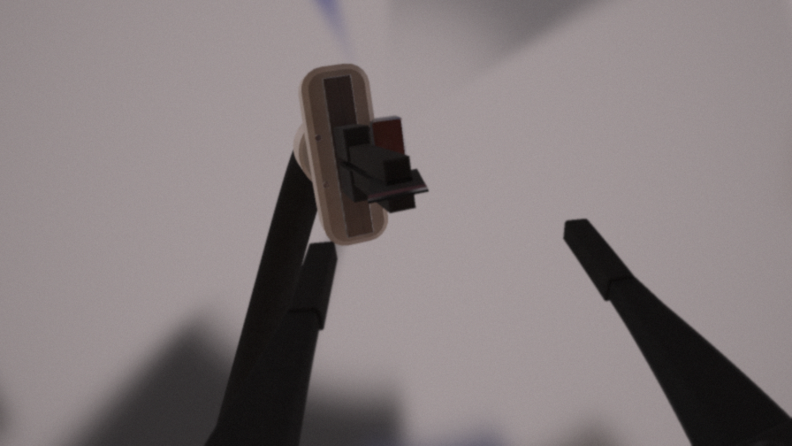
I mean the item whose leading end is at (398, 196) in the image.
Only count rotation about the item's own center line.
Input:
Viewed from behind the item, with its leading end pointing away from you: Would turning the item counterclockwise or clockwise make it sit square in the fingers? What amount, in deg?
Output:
Counterclockwise, 4°

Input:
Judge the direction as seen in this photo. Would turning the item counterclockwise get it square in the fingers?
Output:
No

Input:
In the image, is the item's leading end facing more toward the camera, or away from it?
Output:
Toward

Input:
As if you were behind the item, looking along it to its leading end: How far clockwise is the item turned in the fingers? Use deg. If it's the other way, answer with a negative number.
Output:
4
